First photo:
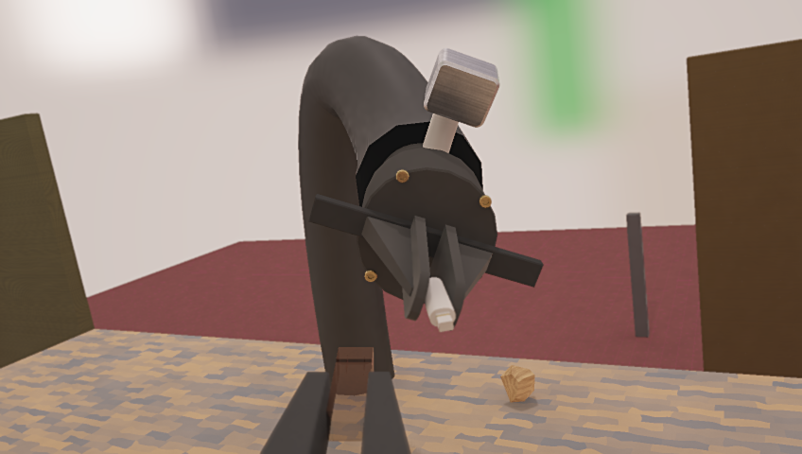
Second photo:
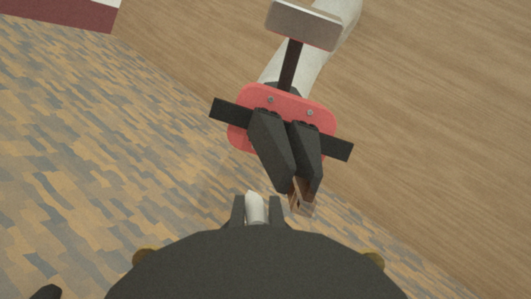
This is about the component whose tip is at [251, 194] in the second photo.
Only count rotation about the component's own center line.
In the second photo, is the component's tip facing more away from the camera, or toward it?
Away
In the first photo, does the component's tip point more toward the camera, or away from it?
Toward
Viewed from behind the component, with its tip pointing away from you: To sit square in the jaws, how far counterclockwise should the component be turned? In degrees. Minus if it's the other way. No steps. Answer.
25
